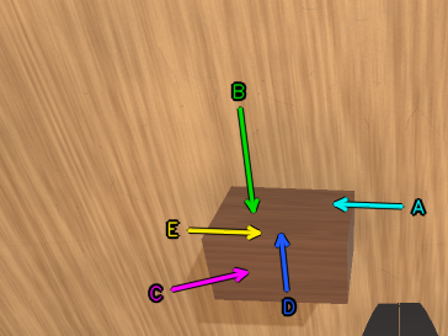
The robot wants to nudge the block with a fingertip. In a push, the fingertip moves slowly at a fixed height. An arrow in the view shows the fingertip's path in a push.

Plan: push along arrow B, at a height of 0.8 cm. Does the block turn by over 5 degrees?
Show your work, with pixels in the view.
The push goes from [240, 108] to [253, 210].
In the view, it goes mostly down.
The center of mass is at [287, 242]. Projected to the push's height, it's at [292, 227].
The push's line passes left of the center of mass.
Pushing down, left of the center of mass, turns it counterclockwise.
Answer: Yes
